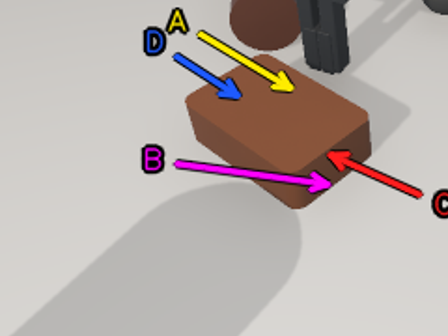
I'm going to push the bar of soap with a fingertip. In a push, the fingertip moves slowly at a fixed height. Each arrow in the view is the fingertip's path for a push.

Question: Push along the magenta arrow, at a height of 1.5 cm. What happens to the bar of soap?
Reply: It slides, and turns counterclockwise by about 20° (seen from above).
